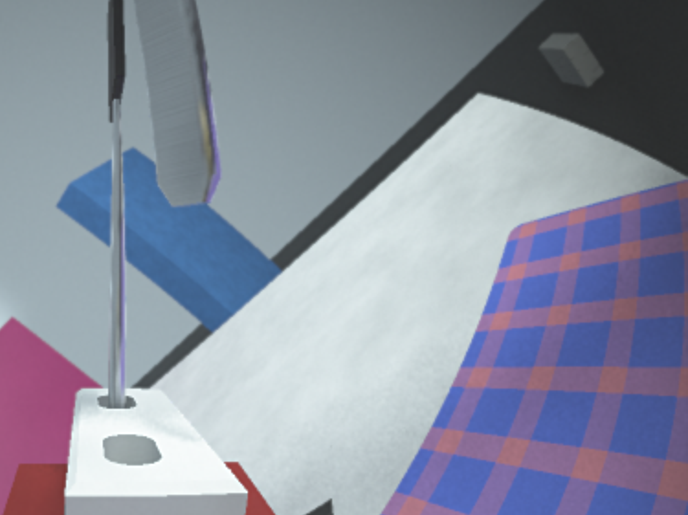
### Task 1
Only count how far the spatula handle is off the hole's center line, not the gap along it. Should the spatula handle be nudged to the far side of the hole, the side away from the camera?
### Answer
Yes
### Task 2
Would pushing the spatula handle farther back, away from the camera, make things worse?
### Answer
No
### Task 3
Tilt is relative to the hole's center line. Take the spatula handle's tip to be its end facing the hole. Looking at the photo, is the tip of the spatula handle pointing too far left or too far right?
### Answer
It's pointing too far right.
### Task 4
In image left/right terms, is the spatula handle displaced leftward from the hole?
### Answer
No
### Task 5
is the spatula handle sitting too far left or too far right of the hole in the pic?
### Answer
too far right
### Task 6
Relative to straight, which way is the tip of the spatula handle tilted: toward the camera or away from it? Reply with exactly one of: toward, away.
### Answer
away
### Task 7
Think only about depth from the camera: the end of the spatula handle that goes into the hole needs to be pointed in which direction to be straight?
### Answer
Toward the camera
